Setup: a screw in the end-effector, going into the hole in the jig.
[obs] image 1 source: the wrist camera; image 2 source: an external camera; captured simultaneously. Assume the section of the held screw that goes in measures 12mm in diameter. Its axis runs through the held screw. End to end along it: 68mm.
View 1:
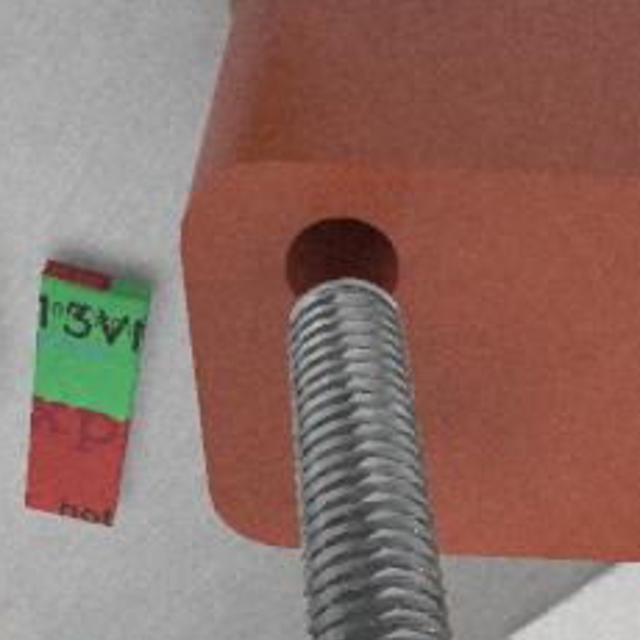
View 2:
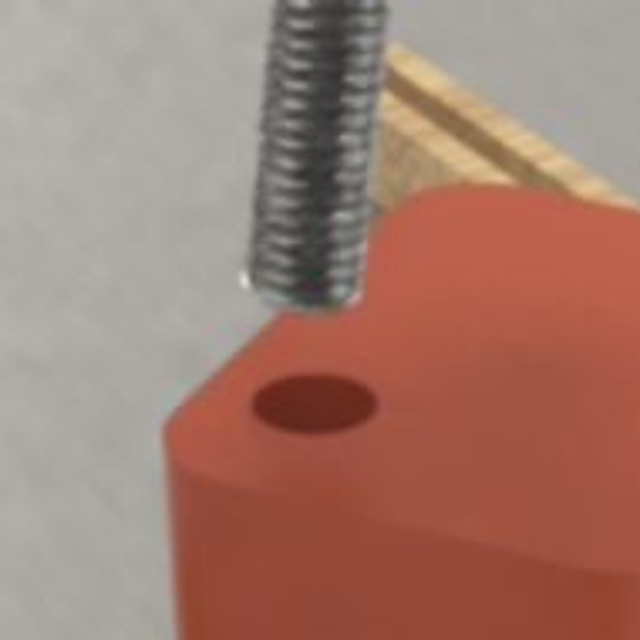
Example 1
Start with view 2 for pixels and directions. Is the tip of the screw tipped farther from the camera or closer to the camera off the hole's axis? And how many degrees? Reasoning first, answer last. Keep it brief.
Tip at (300, 291)
20 mm back along its center line: (320, 93)
If it were straight, that would be at (294, 97)
The difference has a component of 5.3 px farther from the camera
At about 4.4 px/mm, that's 5.3 / 4.4 = 1.2 mm
Its rear end leans asin(1.2 / 20) = 3° that way, so its tip points closer to the camera
=> 3° closer
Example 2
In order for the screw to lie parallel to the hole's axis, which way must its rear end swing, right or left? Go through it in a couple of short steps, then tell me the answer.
Tip at (300, 291)
20 mm back along its center line: (320, 93)
If it were straight, that would be at (294, 97)
The difference has a component of 26.6 px right
At about 10.59 px/mm, that's 26.6 / 10.59 = 2.5 mm
Its rear end leans asin(2.5 / 20) = 7° that way, so its tip points left
=> left
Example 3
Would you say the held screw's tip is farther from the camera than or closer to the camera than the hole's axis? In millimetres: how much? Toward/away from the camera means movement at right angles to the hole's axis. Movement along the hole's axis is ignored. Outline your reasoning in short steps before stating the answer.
View 2: tip at (300, 291), hole at (314, 403)
View 1: tip at (344, 323), hole at (342, 270)
Let g be the gap along the axis, d the offset away from view 2's camera, and s the offset to the right in view 2
s ≈ -1.0 mm
In view 2 it looks 10.8 mm out along the axis: 0.88 g + 0.48 d = 10.8
In view 1 it looks 0.6 mm across the axis (right is positive): 0.87 d + 0.49 s = 0.6
Solving: g = 11.6 mm, d = 1.3 mm
=> 1.3 mm farther
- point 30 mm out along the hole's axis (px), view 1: (330, 457)
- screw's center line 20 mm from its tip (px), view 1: (360, 471)
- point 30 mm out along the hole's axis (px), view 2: (306, 119)
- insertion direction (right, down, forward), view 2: [-0.03, 0.78, 0.62]
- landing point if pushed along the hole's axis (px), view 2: (303, 398)
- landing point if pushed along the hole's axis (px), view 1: (348, 258)
